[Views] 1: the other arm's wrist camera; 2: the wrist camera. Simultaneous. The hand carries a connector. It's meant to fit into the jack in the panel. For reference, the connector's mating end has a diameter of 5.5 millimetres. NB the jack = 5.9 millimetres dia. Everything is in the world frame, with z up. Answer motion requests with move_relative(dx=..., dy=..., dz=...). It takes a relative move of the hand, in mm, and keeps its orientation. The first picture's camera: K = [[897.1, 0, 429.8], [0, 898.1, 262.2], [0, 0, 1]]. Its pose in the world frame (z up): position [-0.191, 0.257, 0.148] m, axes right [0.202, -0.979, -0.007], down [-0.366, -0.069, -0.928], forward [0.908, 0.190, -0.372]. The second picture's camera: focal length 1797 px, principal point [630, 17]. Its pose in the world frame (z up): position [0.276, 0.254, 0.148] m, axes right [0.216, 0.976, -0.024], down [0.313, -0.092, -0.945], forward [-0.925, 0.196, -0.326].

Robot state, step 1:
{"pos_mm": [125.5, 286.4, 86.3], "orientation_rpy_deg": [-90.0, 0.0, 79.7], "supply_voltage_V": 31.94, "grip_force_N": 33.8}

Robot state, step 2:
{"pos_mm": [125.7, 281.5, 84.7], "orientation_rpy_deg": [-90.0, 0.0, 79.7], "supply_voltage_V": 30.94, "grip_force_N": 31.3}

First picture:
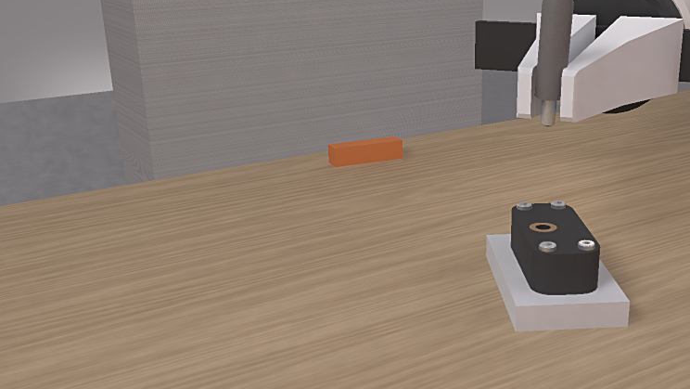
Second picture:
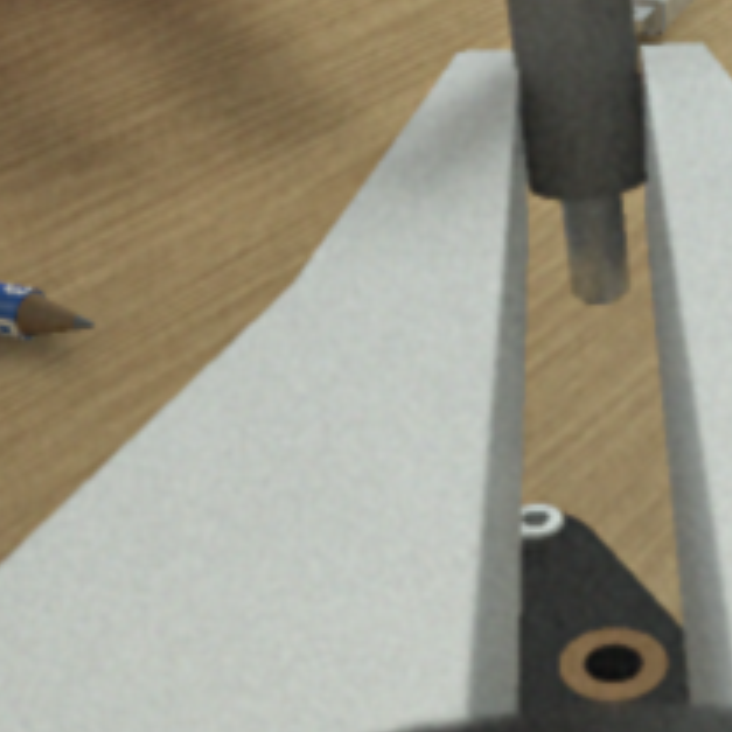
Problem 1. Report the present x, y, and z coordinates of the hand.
[125.7, 281.5, 84.7]
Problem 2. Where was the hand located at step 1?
[125.5, 286.4, 86.3]
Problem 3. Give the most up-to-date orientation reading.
[-90.0, 0.0, 79.7]
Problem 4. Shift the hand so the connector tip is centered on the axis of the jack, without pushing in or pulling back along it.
move_relative(dx=0.0, dy=-0.1, dz=0.0)
